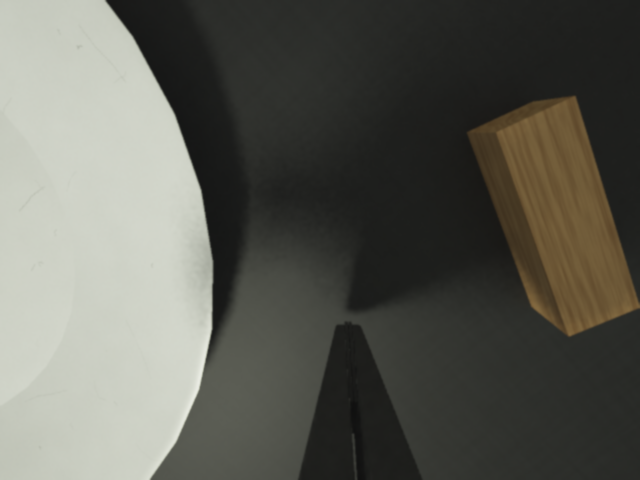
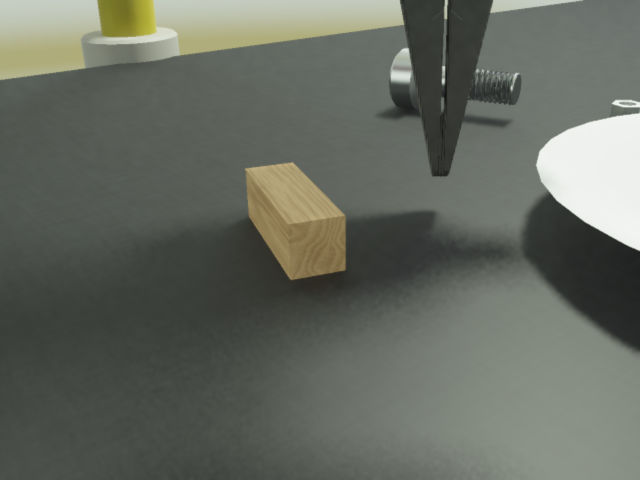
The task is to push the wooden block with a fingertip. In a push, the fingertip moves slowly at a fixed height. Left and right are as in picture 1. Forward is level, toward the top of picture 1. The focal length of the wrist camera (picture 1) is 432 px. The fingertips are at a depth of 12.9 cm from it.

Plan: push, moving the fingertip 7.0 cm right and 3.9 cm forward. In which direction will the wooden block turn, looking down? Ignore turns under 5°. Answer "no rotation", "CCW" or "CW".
CCW

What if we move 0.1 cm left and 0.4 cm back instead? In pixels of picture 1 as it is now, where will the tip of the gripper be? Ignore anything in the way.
(343, 349)
